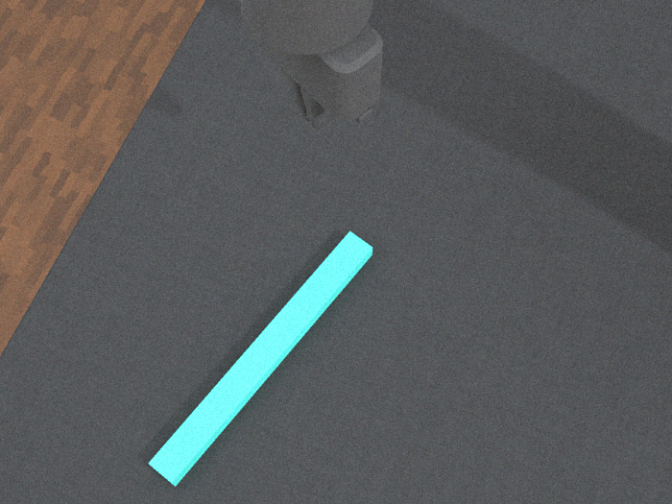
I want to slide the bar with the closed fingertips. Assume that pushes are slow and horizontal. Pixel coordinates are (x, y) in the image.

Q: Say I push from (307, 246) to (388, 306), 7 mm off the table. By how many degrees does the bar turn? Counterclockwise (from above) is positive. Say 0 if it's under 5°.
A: -27
